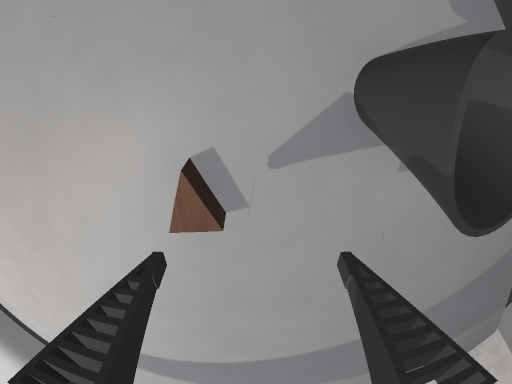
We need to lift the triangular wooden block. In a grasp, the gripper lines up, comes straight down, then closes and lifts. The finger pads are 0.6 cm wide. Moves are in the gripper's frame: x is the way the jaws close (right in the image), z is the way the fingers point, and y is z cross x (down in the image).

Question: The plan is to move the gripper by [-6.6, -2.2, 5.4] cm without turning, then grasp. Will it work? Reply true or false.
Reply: false

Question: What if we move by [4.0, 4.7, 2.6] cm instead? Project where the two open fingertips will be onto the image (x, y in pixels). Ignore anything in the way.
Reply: [252, 284] and [366, 277]

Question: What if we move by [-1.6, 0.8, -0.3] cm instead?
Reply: [137, 272] and [302, 277]
